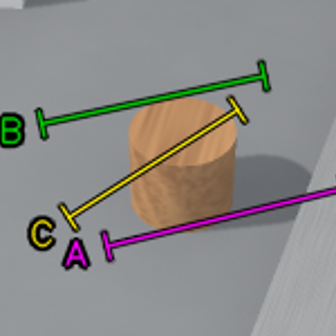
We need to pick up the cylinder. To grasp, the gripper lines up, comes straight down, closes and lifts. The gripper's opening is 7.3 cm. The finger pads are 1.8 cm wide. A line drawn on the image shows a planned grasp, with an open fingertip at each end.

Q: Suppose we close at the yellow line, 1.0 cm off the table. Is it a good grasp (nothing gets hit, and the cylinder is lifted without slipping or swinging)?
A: Yes.
